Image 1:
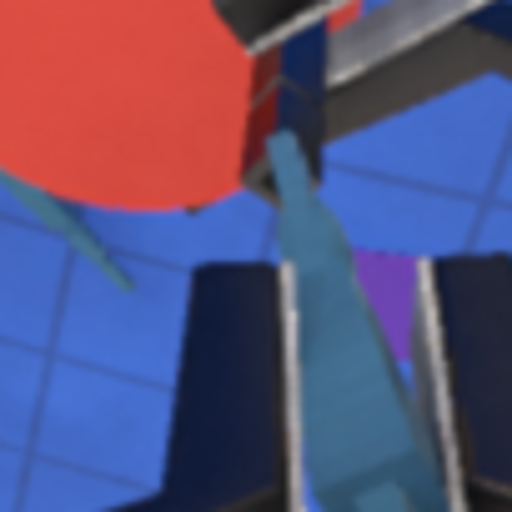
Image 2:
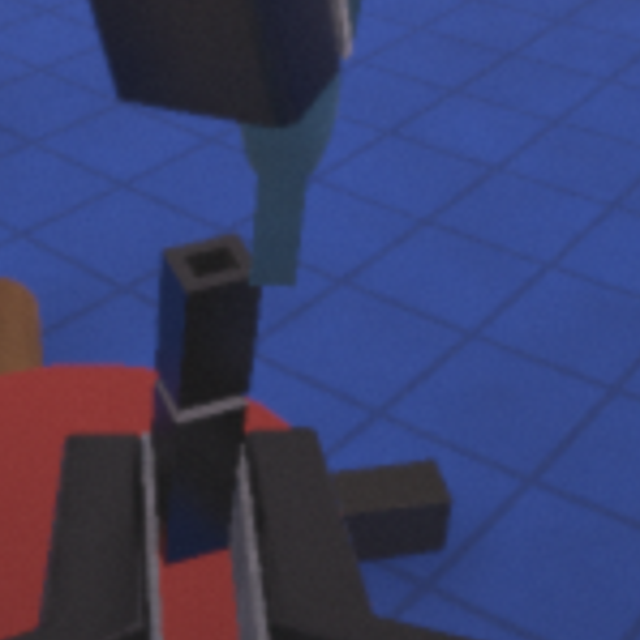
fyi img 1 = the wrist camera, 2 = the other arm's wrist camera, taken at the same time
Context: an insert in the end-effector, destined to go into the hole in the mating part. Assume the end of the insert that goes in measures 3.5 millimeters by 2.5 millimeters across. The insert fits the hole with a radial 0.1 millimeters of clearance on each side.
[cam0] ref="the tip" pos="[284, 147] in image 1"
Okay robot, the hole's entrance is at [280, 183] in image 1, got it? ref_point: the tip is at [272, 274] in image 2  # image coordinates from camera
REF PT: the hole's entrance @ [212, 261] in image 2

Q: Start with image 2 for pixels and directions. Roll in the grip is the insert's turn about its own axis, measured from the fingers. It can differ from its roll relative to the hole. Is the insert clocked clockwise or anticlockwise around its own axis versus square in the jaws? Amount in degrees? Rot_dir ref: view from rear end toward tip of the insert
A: Can't tell exactly from this view: probably between 9° anticlockwise and 44° anticlockwise. A closer look or another angle would help.

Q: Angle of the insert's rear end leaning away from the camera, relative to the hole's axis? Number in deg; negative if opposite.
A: -10

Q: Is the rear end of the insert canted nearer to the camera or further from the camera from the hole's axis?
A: nearer

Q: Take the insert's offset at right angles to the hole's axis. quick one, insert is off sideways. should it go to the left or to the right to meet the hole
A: to the left

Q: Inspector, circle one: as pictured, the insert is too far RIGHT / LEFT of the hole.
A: Right

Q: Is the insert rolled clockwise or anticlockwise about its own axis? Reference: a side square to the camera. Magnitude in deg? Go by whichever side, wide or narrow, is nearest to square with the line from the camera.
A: Unclear from this view: somewhere between 27° clockwise and 9° anticlockwise. I'd look again from closer, or from another side.

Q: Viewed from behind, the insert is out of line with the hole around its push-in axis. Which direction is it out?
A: Clockwise

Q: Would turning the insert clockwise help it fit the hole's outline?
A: No.

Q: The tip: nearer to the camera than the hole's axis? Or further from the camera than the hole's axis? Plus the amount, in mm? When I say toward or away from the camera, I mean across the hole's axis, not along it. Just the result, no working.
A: nearer, 2.7 mm

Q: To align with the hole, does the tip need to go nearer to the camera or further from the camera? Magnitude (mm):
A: further, 2.7 mm

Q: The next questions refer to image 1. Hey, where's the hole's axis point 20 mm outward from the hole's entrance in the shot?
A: [270, 302]

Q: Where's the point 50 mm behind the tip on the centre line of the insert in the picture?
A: [378, 469]

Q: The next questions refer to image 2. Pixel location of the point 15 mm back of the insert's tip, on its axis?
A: [284, 143]

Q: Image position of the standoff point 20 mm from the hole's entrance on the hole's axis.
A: [228, 54]

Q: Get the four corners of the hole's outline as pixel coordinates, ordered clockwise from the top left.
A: [183, 256], [227, 246], [241, 267], [196, 277]

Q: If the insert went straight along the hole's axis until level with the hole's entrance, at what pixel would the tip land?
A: [271, 288]

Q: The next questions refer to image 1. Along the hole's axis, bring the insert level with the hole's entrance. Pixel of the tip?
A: [285, 138]
